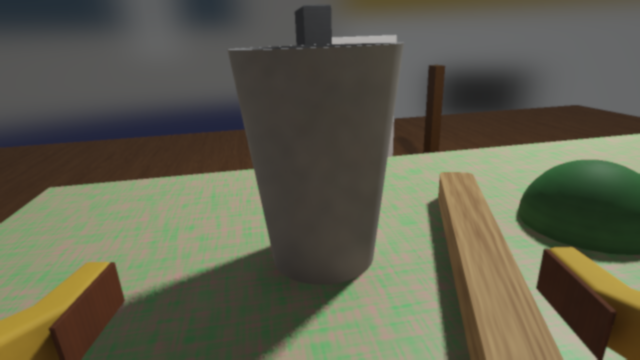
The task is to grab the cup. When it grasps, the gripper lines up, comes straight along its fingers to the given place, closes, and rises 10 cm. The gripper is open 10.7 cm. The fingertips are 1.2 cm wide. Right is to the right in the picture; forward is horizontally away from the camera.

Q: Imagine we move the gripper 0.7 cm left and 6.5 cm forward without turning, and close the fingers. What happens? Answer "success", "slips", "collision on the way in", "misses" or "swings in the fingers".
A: slips

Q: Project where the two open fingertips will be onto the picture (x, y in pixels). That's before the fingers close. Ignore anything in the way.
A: [181, 187] and [437, 178]
